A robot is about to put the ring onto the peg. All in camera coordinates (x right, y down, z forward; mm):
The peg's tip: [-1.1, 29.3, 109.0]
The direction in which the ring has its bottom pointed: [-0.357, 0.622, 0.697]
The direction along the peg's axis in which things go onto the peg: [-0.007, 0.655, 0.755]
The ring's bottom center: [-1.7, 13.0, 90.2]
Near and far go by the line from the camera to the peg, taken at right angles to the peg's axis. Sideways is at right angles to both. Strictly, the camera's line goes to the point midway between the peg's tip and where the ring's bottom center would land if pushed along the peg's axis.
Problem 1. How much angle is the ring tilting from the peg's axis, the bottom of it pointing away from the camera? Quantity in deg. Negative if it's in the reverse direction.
0
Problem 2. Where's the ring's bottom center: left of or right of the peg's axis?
left
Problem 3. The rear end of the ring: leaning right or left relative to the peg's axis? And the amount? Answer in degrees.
21 deg right
